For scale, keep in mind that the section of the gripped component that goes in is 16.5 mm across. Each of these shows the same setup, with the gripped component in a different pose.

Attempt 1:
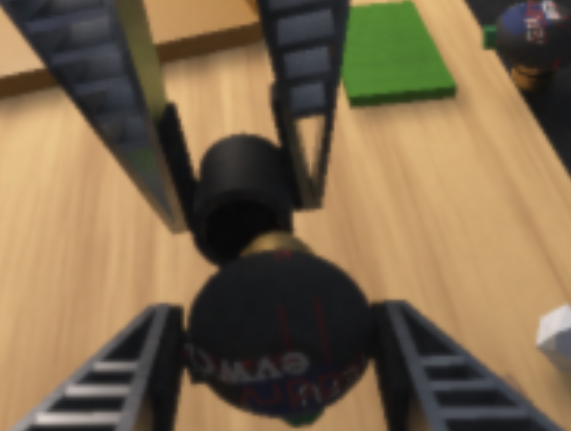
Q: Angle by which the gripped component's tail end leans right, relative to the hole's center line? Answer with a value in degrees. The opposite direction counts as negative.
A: 0.0

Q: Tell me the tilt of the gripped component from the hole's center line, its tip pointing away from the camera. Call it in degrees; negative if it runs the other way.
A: 0.0

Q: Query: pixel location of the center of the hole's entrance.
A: [242, 233]

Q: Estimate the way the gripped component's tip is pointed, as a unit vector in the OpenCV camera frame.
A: [0.01, -0.43, 0.90]

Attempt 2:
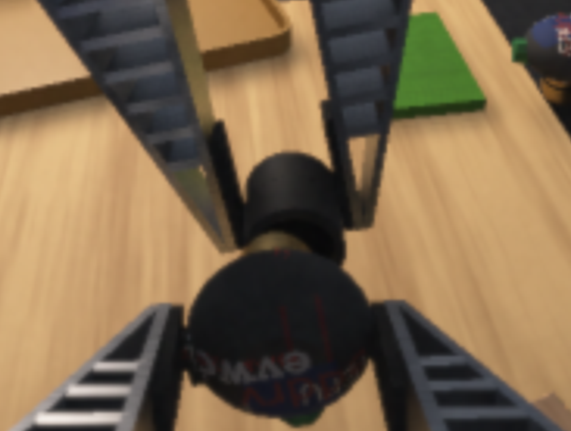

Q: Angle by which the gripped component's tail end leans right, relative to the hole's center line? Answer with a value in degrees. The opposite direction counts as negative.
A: 1.6

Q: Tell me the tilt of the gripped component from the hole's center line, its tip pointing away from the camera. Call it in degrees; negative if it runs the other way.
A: 0.0

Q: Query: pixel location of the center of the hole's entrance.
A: [294, 253]

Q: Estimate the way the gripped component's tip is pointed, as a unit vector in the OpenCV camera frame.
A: [-0.02, -0.42, 0.91]

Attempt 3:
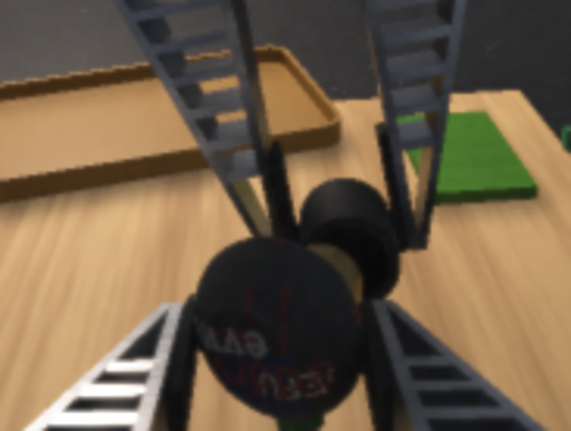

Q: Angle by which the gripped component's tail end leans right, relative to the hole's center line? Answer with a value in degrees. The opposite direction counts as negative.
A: -29.6

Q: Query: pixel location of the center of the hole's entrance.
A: [349, 266]

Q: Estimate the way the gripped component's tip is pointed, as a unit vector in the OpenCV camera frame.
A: [0.55, -0.24, 0.80]

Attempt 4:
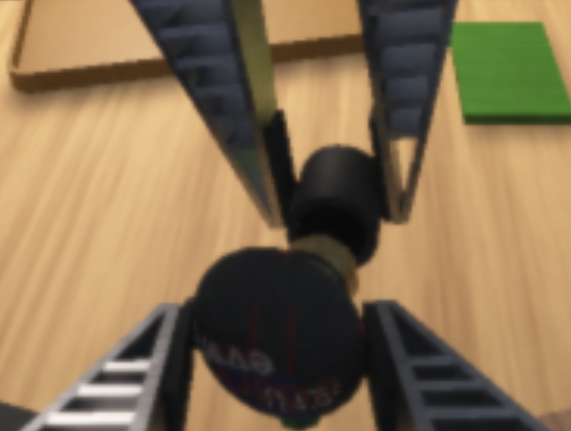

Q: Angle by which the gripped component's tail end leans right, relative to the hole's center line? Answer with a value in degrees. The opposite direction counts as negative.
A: -17.0

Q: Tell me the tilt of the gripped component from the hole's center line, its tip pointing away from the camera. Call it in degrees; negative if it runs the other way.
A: -3.5

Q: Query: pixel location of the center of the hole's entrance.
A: [331, 236]

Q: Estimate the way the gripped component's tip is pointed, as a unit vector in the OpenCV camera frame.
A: [0.49, -0.41, 0.77]

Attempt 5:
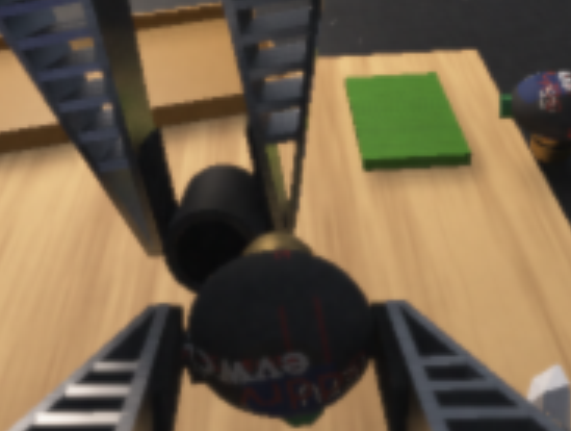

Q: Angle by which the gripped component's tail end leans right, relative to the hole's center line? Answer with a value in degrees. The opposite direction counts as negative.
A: 6.4

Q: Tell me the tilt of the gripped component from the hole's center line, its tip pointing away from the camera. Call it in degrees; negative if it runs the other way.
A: -5.9

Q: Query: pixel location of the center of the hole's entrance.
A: [212, 255]

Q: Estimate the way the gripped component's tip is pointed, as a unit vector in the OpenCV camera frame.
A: [0.01, -0.43, 0.90]

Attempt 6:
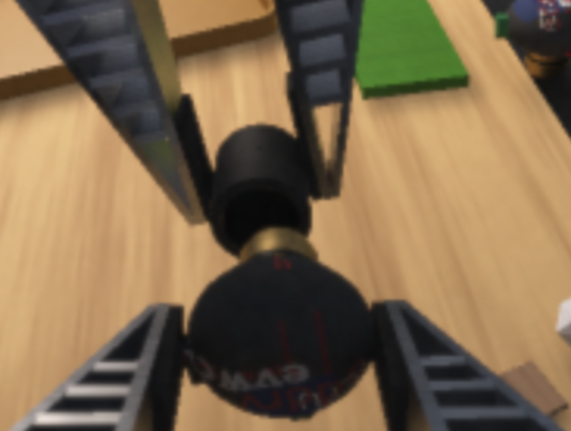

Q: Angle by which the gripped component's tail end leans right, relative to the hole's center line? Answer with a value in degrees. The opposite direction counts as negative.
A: 0.0

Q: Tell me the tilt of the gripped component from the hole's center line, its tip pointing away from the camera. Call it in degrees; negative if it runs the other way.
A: -6.7

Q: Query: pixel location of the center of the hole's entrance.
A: [260, 222]

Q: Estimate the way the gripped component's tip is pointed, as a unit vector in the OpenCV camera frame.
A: [0.01, -0.53, 0.85]

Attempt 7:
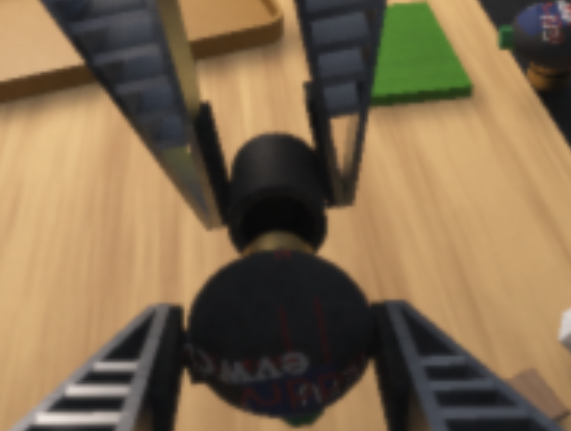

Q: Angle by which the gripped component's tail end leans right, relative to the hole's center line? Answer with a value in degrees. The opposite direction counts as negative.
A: 0.0

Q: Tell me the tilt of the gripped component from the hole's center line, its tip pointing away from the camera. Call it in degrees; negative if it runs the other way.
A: 0.0

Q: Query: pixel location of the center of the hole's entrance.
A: [277, 229]

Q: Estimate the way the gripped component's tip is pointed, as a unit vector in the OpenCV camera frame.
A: [0.01, -0.43, 0.90]

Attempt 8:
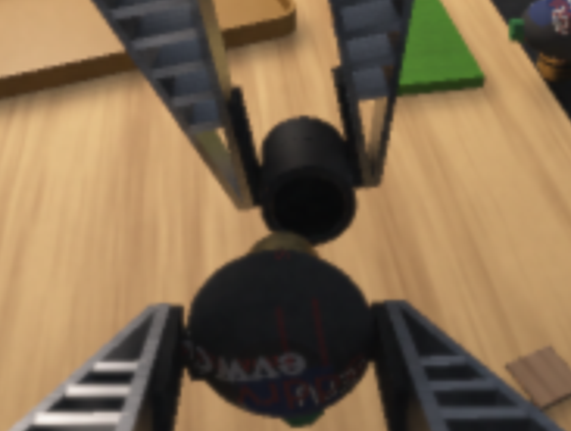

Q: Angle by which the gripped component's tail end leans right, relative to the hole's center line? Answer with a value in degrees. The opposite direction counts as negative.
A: -3.0

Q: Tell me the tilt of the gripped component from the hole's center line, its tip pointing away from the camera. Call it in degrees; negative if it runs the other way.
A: 0.0

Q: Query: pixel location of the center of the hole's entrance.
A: [308, 208]

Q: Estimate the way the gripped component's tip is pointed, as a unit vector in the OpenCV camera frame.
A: [0.06, -0.43, 0.90]
